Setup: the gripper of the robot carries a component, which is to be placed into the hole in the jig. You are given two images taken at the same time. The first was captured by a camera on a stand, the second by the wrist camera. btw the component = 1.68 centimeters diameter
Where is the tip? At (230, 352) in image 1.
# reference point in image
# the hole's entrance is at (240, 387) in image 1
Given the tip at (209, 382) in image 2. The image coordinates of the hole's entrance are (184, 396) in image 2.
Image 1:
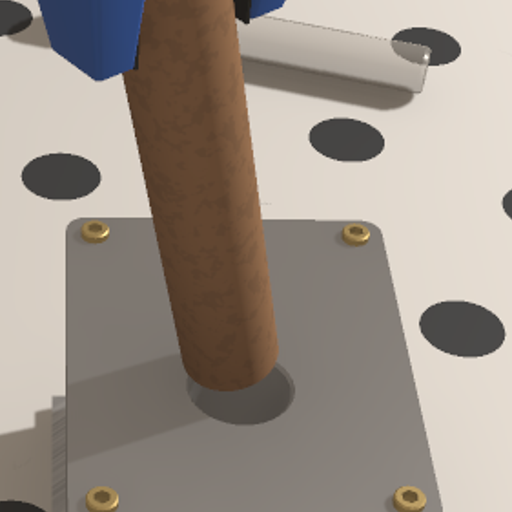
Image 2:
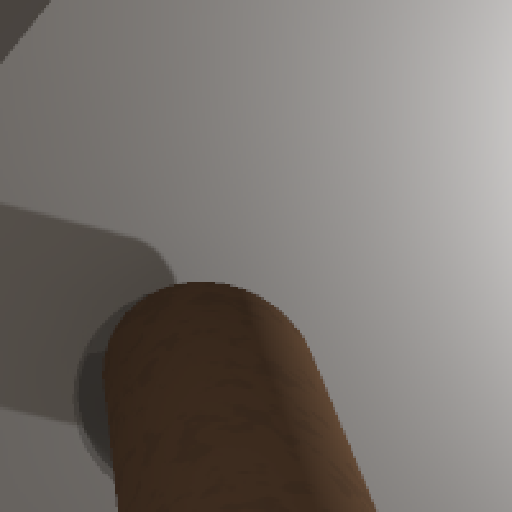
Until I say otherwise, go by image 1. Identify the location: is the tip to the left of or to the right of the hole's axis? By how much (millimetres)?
Left, 2.5 mm

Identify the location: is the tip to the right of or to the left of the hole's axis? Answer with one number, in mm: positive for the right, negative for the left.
-2.5

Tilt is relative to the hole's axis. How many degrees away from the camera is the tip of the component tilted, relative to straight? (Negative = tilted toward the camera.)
11°

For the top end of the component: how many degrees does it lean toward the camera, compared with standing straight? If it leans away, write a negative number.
+11°

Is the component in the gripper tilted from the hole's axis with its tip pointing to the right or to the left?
Right

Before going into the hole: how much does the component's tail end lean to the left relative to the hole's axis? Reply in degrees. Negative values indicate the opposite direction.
10

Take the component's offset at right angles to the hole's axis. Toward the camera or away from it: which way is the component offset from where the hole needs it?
Away

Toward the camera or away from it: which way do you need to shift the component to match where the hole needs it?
Toward
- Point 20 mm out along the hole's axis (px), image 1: (250, 298)
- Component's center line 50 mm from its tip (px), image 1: (194, 141)
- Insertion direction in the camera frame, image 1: [-0.06, 0.69, 0.72]
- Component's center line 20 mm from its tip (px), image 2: (237, 492)
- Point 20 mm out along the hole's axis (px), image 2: (277, 507)
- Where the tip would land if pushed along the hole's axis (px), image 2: (186, 356)
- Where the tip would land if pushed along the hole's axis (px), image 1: (227, 375)
